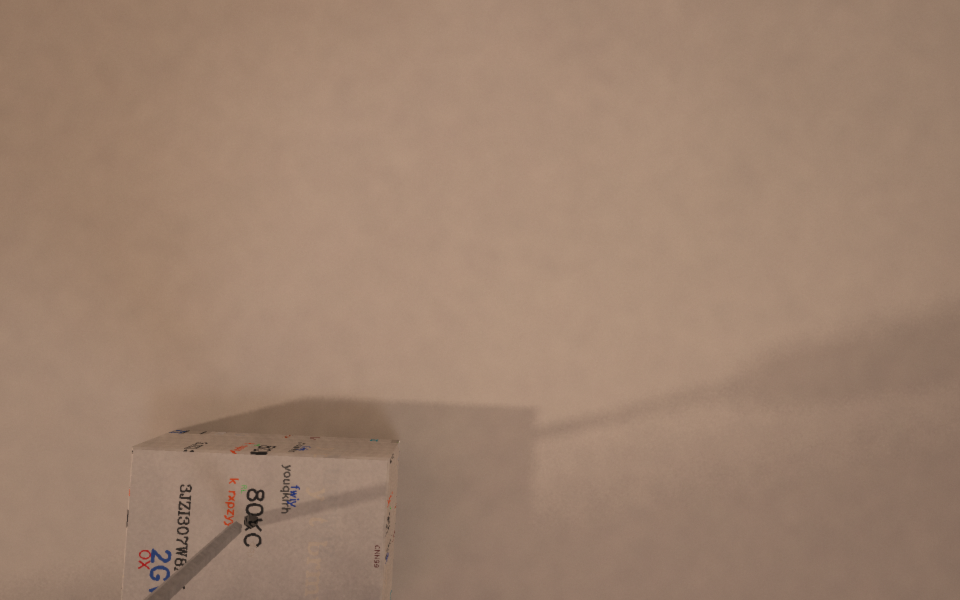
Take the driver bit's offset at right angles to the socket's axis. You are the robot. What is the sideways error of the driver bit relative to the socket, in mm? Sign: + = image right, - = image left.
-2.4 mm

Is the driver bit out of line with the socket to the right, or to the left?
left

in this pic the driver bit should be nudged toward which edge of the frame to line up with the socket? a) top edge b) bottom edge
a

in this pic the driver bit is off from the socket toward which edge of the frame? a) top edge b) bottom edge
b
